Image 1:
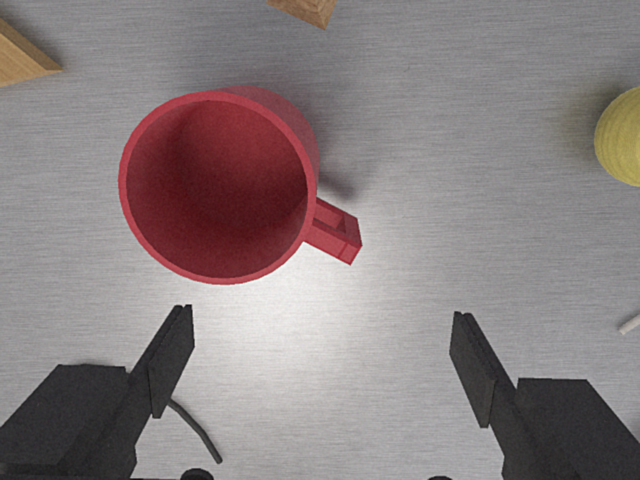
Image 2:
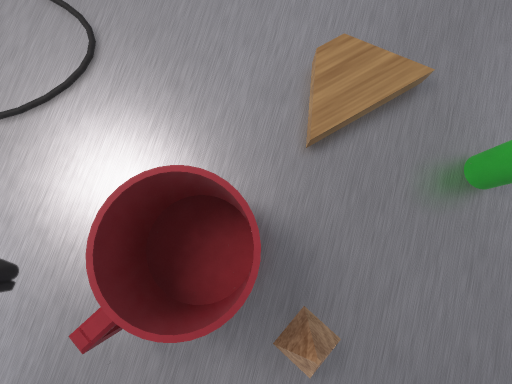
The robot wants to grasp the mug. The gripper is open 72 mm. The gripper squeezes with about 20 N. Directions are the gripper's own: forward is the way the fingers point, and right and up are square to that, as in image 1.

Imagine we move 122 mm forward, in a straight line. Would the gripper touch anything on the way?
No

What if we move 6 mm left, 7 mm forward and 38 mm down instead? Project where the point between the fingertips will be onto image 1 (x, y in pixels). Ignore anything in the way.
(300, 424)

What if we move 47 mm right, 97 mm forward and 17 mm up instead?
(430, 191)
